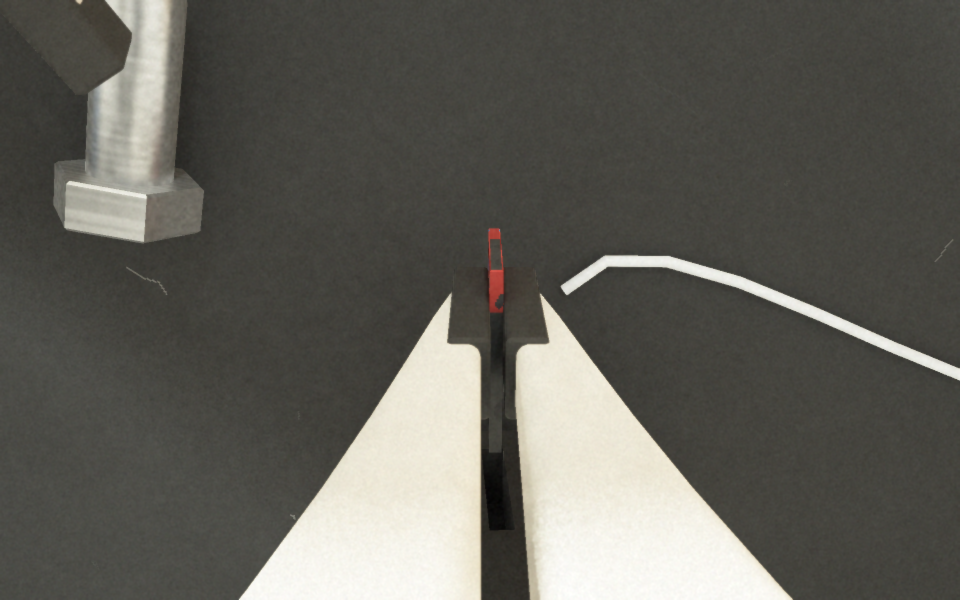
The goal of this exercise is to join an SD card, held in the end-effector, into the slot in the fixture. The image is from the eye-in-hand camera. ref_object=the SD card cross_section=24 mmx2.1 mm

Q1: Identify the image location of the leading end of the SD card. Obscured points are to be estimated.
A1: (494, 418)
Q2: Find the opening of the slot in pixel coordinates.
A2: (496, 486)
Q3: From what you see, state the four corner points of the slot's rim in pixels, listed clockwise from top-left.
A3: (481, 449), (502, 448), (515, 529), (489, 530)
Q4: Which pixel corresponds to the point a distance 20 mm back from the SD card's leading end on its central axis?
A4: (494, 314)
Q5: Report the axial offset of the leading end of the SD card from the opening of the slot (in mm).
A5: 12.7 mm
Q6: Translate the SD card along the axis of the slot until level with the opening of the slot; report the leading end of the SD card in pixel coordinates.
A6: (493, 479)
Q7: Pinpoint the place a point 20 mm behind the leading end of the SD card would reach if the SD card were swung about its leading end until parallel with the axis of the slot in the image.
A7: (494, 314)
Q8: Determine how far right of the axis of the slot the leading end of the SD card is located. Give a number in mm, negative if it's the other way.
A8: -0.6
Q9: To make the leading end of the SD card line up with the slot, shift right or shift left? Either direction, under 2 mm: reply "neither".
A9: neither
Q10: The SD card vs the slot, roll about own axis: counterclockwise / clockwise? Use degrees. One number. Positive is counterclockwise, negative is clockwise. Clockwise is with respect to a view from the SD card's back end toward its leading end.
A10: -3
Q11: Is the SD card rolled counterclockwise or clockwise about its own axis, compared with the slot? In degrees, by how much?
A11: Clockwise, 3°
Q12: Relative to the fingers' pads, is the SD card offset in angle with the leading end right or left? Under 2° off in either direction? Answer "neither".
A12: neither
